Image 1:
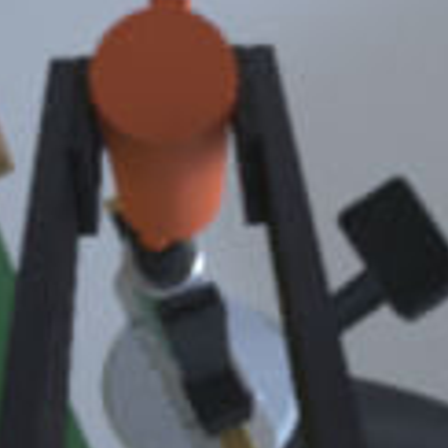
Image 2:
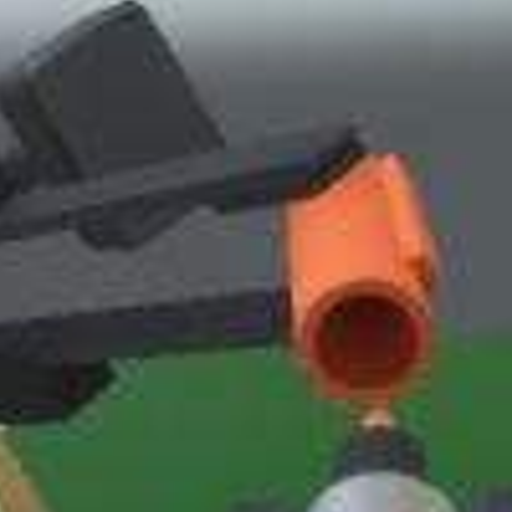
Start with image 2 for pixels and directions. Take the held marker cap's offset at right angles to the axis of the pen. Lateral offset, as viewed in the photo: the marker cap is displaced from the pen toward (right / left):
Left
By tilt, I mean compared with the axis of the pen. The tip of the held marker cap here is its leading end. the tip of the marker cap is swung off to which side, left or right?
right
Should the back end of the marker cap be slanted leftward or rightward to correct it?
It should be slanted rightward.
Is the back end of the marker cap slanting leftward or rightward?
It slants leftward.
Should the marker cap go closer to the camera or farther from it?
Farther
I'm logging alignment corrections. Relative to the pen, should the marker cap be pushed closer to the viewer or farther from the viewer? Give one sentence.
It should be pushed farther from the viewer.
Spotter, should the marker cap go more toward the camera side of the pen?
No
